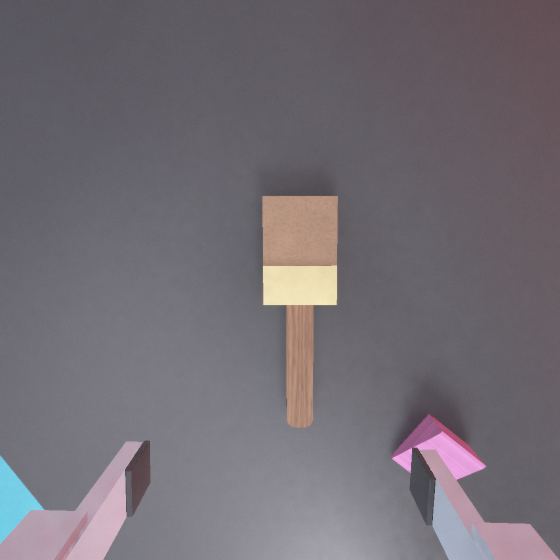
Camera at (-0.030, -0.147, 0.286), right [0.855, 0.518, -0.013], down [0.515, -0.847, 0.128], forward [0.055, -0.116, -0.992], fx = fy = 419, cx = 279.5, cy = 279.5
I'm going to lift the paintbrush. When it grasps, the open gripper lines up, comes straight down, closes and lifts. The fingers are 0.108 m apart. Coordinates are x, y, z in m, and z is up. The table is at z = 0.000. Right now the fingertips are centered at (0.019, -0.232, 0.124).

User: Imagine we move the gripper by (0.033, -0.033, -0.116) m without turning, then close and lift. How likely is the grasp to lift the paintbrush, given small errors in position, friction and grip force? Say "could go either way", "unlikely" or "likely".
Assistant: could go either way
